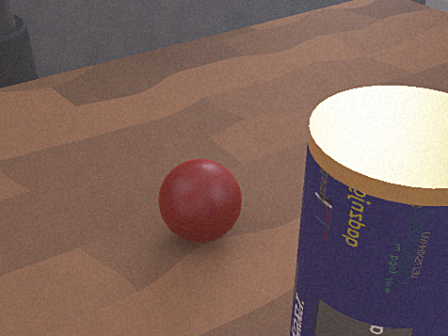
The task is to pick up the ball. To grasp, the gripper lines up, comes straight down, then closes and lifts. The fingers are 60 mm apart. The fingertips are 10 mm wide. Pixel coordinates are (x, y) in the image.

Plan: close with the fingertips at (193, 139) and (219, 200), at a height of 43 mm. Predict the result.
It slips out as the fingers close.
